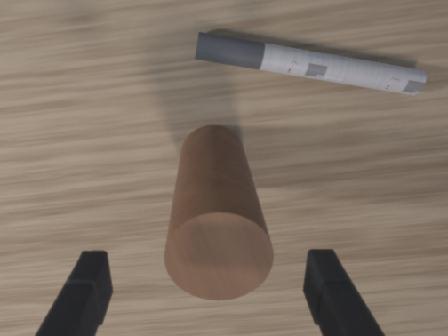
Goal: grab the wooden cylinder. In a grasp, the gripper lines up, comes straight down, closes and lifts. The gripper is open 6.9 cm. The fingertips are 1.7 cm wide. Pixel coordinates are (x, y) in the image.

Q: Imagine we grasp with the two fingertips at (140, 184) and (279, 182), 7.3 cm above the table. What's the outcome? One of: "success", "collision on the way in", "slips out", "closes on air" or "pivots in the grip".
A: success
